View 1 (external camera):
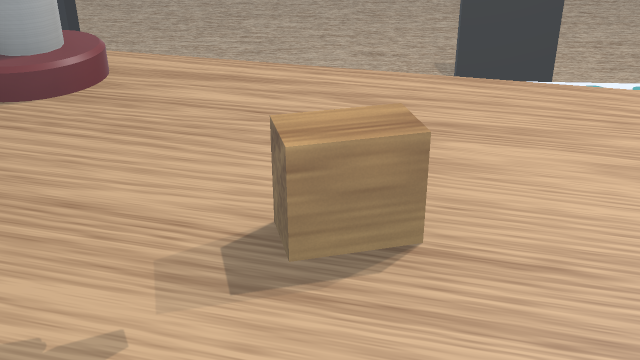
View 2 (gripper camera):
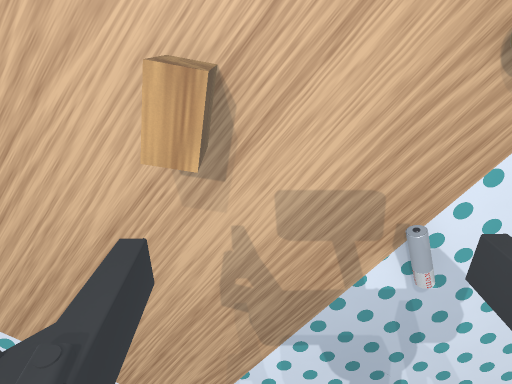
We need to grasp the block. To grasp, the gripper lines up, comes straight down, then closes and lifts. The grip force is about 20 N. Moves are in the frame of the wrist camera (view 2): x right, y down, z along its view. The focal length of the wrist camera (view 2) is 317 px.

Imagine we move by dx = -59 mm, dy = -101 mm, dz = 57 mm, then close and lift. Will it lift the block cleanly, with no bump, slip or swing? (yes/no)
no

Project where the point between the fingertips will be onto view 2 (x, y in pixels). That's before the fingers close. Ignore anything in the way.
[175, 36]

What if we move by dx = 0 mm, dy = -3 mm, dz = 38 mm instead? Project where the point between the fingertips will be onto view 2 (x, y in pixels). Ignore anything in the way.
[297, 234]

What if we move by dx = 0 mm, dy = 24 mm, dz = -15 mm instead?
[322, 359]
